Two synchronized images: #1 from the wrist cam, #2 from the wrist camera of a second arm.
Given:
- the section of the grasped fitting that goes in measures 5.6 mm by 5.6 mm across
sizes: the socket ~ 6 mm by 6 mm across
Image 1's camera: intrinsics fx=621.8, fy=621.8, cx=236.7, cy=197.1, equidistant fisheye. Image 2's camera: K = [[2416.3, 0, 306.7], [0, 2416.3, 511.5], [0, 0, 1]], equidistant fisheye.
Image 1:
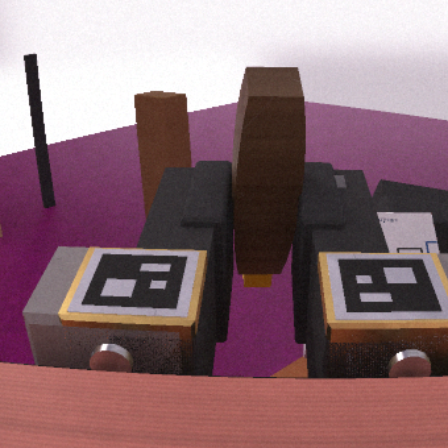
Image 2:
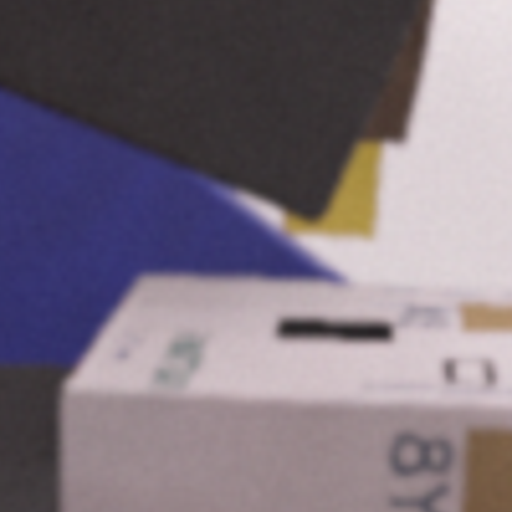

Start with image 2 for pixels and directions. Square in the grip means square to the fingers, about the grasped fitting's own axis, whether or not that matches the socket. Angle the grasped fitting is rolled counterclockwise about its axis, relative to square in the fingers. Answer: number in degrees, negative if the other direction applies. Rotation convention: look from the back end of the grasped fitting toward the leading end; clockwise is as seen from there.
4.6
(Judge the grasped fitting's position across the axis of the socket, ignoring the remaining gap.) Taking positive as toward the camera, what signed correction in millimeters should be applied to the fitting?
+25.3 mm
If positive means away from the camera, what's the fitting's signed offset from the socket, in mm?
+25.3 mm
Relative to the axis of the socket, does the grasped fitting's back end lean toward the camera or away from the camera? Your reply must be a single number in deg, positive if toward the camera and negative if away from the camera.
3.1
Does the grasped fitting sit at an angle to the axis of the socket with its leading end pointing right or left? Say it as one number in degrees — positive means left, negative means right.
2.6
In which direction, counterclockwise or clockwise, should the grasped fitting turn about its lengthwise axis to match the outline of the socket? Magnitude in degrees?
4.5 deg clockwise
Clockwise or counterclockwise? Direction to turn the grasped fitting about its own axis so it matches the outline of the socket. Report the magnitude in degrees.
4.5 deg clockwise
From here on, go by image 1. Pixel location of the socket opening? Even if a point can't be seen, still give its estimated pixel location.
[373, 276]
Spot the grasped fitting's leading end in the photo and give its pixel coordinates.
[256, 276]
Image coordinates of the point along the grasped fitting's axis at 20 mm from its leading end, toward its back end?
[262, 212]
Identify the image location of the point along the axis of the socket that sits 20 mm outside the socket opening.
[389, 217]
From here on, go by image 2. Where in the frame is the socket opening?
[335, 330]
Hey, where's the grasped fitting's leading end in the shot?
[327, 228]
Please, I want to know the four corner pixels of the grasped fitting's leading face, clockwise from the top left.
[280, 215], [370, 222], [375, 240], [282, 234]
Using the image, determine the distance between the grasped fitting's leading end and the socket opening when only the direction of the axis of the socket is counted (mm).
1.5
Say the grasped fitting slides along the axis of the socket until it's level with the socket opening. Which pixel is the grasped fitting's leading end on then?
[326, 251]
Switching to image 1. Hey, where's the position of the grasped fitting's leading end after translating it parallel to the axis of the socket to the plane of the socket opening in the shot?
[256, 280]
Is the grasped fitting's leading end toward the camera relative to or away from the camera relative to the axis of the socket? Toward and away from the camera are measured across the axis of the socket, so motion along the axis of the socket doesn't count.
toward
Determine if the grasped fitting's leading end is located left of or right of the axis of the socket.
left
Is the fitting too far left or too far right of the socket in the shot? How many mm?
Left, 24.8 mm
